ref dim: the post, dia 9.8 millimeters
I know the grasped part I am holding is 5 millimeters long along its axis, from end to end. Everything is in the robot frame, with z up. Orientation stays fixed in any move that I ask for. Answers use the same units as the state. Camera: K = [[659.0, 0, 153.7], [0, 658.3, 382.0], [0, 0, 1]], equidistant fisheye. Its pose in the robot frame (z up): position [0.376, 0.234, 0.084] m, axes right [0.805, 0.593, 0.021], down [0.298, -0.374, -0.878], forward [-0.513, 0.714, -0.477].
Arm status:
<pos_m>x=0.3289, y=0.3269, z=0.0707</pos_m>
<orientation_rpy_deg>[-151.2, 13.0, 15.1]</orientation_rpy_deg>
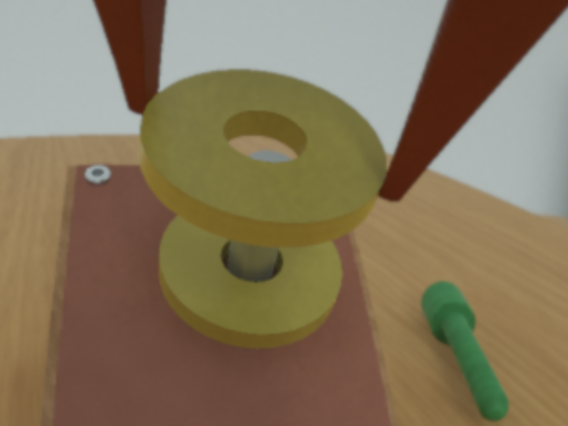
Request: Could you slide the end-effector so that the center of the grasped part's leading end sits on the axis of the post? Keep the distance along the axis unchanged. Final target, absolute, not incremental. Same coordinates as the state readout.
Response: x=0.3276, y=0.3359, z=0.0755
